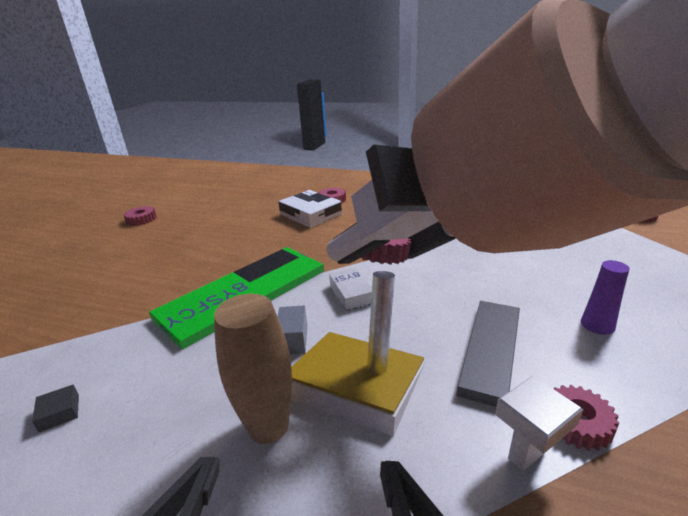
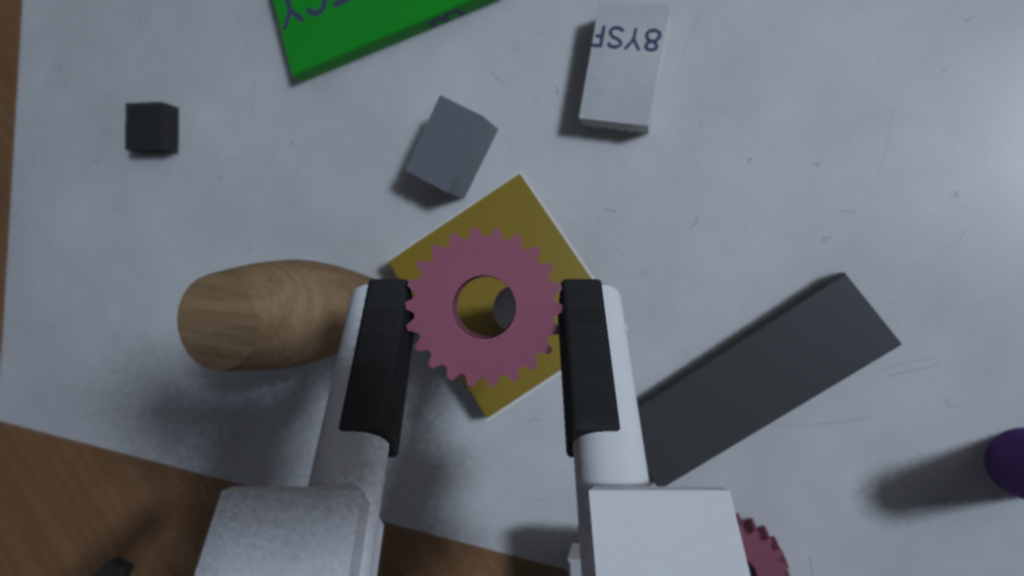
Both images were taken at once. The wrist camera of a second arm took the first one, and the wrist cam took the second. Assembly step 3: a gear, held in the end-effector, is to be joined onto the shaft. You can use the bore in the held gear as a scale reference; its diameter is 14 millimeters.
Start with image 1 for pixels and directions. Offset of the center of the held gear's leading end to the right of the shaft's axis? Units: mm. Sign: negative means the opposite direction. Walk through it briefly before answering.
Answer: Leading end at (376, 252), shaft at (383, 274)
Gap along the axis ≈ 14.1 mm
Pushed straight on, it lands at (374, 276)
Its miss has a component of 8.8 px to the left
Scale that way ≈ 1.76 px/mm
Offset = 8.8 / 1.76 = 5.0 mm
Final answer: -5.0
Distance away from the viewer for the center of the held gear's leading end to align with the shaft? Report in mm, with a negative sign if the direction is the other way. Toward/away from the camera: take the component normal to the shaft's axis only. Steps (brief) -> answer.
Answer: Leading end at (376, 252), shaft at (383, 274)
Gap along the axis ≈ 14.1 mm
Pushed straight on, it lands at (374, 276)
Its miss has a component of 2.4 px toward the viewer
Scale that way ≈ 0.62 px/mm
Offset = 2.4 / 0.62 = 3.9 mm
Final answer: 3.9
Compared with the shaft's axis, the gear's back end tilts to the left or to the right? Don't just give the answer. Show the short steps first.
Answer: Leading end at (376, 252)
10 mm back along its center line: (379, 235)
If it were straight, that would be at (377, 235)
The difference has a component of 2.0 px to the right
At about 1.82 px/mm, that's 2.0 / 1.82 = 1.1 mm
Its back end leans asin(1.1 / 10) = 6° that way, so its leading end points to the left
Final answer: right
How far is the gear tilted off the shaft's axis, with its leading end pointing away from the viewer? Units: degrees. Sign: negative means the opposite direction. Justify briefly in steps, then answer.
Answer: If it were straight, the gear would be seen about 72° from end-on
It's seen about 72° from end-on
Its back end leans 72 - 72 = 0°
Final answer: 0
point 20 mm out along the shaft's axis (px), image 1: (386, 241)
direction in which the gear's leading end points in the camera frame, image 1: [-0.15, 0.93, 0.34]
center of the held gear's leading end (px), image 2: (486, 305)
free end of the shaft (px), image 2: (517, 308)
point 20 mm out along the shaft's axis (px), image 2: (510, 304)
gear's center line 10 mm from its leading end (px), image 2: (484, 307)
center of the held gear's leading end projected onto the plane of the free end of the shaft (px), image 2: (493, 308)
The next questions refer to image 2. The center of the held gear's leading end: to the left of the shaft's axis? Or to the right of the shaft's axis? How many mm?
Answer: left, 6.3 mm
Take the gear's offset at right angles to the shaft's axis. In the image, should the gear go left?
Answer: No
